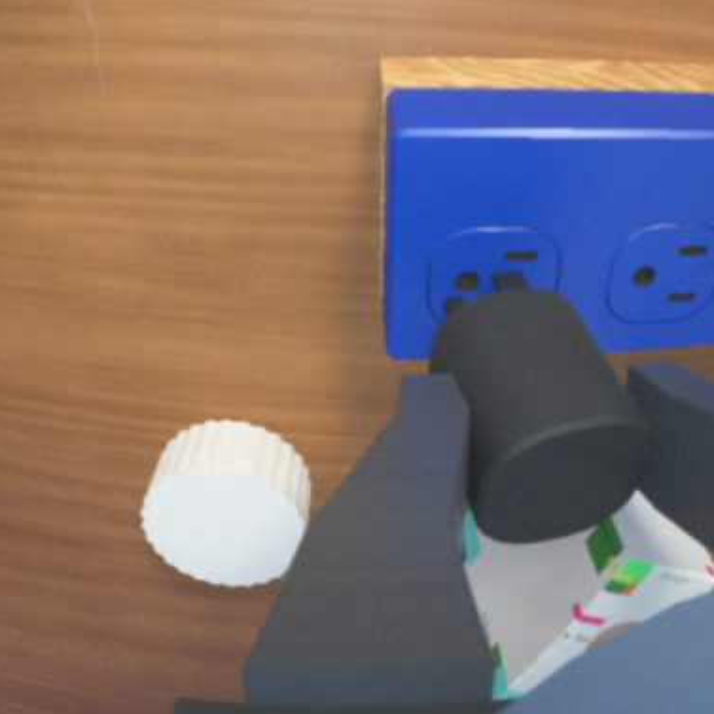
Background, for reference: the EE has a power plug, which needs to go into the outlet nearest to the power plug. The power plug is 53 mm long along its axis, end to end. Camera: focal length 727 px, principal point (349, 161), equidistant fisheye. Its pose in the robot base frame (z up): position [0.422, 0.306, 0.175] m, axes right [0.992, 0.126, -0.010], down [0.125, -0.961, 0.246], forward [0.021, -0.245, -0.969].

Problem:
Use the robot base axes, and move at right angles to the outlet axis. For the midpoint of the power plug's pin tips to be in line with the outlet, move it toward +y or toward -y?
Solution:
+y

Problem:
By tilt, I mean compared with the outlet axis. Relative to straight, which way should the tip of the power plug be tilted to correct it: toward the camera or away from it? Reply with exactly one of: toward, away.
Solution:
away

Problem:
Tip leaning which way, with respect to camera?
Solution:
Toward the camera.

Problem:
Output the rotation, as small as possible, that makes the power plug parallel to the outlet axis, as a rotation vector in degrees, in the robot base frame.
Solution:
[0, -8, -1]

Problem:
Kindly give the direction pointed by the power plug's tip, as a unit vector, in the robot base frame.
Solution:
[-0.17, 0.17, -0.97]

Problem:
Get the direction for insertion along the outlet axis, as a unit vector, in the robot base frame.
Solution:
[-0.02, 0.18, -0.98]

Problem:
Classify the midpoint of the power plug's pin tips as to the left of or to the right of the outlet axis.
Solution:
left

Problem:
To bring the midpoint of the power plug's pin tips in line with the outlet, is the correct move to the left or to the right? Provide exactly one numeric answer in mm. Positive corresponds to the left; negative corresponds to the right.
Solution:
-4.2

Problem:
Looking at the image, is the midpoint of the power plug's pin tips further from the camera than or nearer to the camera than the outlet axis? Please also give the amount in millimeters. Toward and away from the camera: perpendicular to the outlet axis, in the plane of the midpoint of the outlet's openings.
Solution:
further, 1.9 mm

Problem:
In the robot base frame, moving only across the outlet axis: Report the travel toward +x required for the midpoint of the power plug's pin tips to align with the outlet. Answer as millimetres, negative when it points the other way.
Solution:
3.0

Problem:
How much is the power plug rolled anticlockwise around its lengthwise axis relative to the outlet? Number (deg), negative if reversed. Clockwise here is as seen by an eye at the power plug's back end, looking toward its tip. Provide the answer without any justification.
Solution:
0

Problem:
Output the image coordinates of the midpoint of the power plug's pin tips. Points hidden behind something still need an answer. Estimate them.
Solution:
(478, 300)

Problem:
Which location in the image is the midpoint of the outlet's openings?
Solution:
(494, 281)

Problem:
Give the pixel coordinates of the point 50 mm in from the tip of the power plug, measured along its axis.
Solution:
(561, 474)

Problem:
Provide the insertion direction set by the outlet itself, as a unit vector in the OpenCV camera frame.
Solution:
[0.01, -0.42, 0.91]

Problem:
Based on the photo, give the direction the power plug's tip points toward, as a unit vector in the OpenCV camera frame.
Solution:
[-0.13, -0.42, 0.90]

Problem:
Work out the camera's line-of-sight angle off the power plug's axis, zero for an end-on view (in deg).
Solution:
40°

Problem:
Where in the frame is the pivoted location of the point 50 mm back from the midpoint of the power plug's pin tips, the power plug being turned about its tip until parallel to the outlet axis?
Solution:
(519, 477)

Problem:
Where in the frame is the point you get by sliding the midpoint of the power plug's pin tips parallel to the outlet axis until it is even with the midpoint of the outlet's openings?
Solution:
(477, 293)

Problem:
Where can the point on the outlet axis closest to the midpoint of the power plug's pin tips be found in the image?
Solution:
(495, 287)
